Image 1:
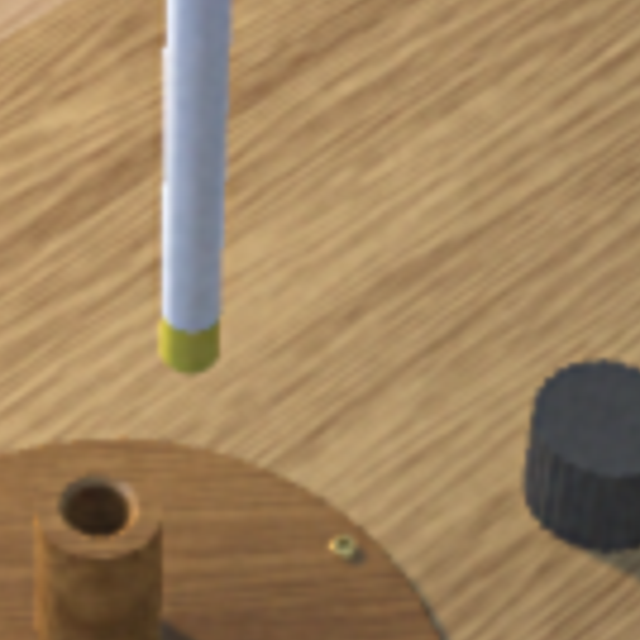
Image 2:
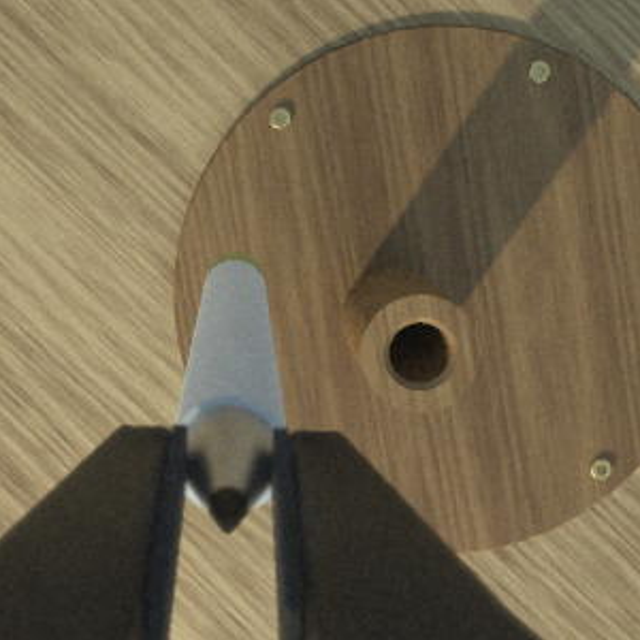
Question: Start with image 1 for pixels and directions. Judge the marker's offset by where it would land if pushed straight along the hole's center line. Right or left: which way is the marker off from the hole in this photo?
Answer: It's off to the right.
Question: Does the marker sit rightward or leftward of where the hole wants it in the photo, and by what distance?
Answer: Rightward, 18.7 mm
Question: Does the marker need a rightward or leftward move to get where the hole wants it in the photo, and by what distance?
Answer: Leftward, 18.7 mm
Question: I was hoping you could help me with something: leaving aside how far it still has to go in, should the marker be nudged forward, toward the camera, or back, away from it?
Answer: forward
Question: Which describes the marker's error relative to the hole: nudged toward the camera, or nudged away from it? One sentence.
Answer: It's nudged away from the camera.
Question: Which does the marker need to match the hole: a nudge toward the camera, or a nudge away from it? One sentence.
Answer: It needs a nudge toward the camera.
